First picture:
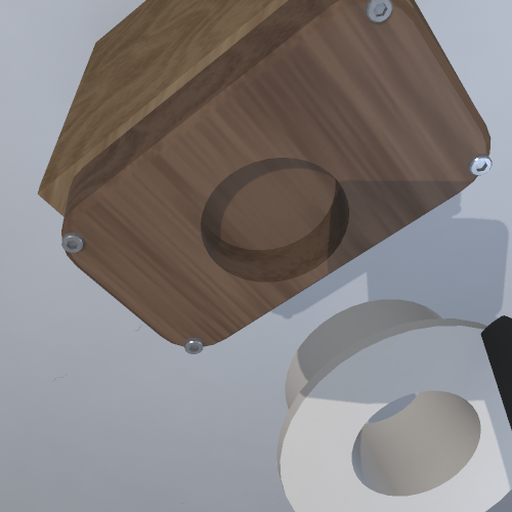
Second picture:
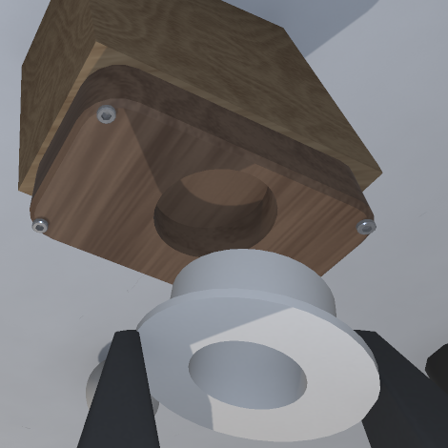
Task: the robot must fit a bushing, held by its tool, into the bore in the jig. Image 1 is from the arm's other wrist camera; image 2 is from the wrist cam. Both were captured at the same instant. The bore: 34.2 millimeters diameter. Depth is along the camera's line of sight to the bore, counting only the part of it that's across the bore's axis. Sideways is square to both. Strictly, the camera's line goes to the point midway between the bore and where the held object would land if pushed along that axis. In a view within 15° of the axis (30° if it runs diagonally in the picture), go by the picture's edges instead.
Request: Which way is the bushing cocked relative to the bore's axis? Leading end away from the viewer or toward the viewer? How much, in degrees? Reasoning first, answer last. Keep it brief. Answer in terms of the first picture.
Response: If it were straight, the bushing would be seen about 50° from end-on
It's seen about 43° from end-on
Its tail end leans 50 - 43 = 7° toward the viewer, so its leading end points away from the viewer
Answer: Away, 7°

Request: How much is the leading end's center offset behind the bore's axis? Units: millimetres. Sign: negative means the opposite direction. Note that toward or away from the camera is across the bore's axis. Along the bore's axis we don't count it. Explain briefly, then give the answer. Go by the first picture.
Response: The first picture: leading end at (372, 377), bore at (274, 223)
The second picture: leading end at (249, 305), bore at (214, 216)
Let g be the gap along the axis, d the offset away from the first picture's camera, and s the offset to the right in the first picture
s ≈ 8.9 mm
In the first picture it looks 31.8 mm out along the axis: 0.57 g + 0.82 d - 0.04 s = 31.8
In the second picture it looks 19.7 mm out along the axis: 0.68 g - 0.36 d - 0.64 s = 19.7
Solving: g = 42.5 mm, d = 9.7 mm
Answer: 9.7

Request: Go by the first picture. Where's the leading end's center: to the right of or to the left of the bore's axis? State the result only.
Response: Right

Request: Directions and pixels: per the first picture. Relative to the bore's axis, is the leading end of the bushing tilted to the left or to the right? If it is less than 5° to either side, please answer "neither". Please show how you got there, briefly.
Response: Leading end at (372, 377)
10 mm back along its center line: (395, 413)
If it were straight, that would be at (388, 421)
The difference has a component of 8.7 px to the right
At about 6.04 px/mm, that's 8.7 / 6.04 = 1.4 mm
Its tail end leans asin(1.4 / 10) = 8° that way, so its leading end points to the left
Answer: Left

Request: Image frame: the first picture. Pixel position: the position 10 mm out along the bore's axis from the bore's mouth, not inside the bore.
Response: (282, 249)

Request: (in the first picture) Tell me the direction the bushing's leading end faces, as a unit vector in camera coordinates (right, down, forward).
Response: [-0.13, -0.42, 0.90]

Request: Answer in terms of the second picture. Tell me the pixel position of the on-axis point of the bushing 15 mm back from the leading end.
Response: (246, 363)

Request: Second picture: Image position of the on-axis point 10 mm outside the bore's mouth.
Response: (218, 241)

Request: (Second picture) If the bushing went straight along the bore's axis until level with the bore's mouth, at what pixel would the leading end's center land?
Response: (223, 180)

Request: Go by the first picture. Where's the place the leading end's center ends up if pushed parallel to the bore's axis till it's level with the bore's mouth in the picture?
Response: (322, 243)

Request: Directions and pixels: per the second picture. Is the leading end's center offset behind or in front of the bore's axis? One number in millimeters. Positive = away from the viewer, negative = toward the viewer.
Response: -12.4

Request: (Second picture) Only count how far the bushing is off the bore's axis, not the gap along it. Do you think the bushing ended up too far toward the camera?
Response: Yes
